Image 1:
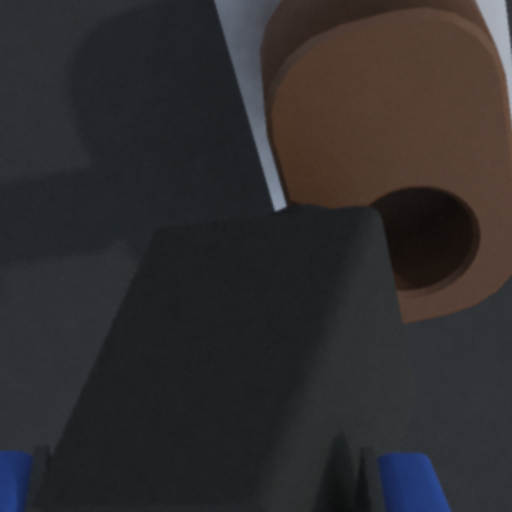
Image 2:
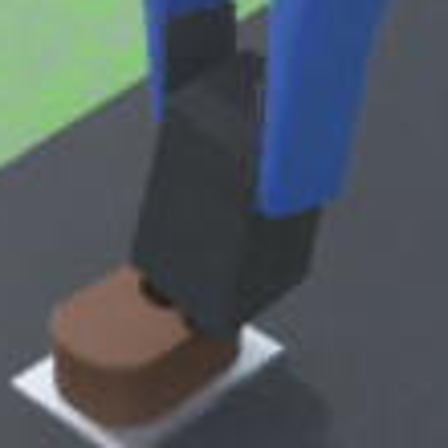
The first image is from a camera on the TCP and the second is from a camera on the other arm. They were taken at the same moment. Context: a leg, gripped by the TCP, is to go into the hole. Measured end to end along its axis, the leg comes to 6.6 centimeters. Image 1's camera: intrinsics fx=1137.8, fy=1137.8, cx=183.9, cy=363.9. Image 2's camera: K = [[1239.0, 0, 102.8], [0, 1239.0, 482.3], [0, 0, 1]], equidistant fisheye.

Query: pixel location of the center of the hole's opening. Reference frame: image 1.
(411, 244)
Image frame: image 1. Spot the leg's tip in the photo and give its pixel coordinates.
(310, 250)
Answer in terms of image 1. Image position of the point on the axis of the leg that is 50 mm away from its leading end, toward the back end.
(218, 490)
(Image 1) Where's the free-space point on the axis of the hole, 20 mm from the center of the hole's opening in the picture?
(432, 332)
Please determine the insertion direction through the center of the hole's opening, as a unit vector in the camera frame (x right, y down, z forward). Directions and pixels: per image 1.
[0.02, -0.64, 0.77]
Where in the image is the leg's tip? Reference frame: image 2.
(208, 311)
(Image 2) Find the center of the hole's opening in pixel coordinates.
(178, 286)
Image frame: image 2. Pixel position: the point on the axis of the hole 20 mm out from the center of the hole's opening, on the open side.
(179, 217)
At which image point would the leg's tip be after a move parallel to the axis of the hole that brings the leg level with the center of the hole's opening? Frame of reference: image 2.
(208, 319)
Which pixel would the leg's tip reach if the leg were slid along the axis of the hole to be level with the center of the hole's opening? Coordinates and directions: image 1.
(309, 242)
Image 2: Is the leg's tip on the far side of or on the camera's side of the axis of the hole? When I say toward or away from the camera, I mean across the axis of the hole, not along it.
camera's side
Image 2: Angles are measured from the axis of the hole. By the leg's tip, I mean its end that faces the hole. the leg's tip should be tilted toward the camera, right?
yes
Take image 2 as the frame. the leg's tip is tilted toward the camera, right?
no
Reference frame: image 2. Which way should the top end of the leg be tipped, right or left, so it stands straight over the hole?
It should be tipped left.
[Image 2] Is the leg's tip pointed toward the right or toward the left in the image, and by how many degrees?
Toward the left, 6°
